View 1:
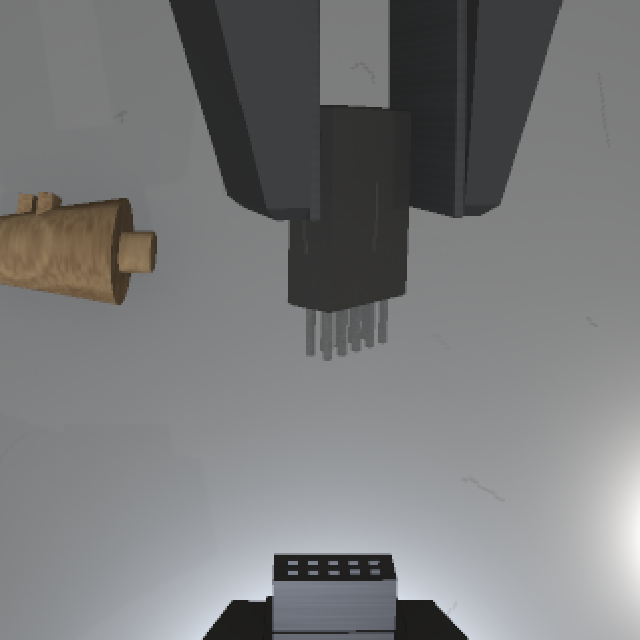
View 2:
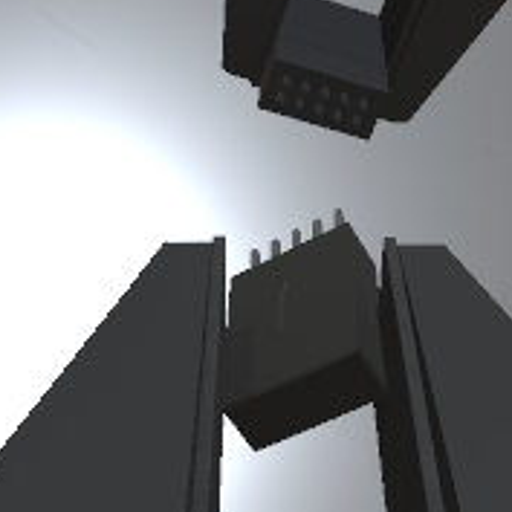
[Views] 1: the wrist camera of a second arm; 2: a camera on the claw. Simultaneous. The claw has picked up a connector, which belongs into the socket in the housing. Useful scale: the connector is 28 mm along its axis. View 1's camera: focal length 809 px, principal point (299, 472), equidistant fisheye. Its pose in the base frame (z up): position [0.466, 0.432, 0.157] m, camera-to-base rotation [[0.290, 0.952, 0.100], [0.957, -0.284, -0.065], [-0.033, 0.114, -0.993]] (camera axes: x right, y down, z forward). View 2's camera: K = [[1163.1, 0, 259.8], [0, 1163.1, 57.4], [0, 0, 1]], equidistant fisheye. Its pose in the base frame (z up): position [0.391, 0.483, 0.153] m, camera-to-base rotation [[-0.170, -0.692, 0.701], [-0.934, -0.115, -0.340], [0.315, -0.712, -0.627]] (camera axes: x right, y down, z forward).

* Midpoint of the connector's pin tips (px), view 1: (347, 349)
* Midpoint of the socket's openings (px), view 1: (334, 567)
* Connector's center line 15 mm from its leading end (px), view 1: (350, 220)
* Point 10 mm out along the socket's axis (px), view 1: (335, 491)
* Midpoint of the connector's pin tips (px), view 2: (302, 241)
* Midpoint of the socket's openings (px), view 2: (323, 100)
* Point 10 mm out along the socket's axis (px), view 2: (323, 141)
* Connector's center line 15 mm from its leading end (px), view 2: (303, 321)
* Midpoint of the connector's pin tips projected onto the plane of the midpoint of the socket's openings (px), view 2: (303, 121)
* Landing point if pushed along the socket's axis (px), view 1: (343, 554)
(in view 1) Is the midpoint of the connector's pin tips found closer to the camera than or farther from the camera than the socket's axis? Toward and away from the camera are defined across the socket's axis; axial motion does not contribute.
Farther
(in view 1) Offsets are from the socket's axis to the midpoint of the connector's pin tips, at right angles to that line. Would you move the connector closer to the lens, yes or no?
Yes
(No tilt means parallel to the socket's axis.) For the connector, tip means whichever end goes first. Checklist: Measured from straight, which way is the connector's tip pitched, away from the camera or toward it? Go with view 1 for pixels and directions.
The tip is pitched 4° away from the camera.
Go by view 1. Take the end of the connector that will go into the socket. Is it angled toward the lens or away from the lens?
Away from the lens
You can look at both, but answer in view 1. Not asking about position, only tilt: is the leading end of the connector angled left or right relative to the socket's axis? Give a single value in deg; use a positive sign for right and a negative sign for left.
-1
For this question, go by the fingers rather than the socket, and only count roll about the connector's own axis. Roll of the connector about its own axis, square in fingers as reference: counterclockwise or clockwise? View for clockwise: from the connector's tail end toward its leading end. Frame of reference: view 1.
Counterclockwise
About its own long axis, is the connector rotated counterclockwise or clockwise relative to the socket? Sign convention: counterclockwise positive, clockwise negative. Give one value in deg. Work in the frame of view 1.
48
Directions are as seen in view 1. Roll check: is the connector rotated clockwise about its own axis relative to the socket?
No
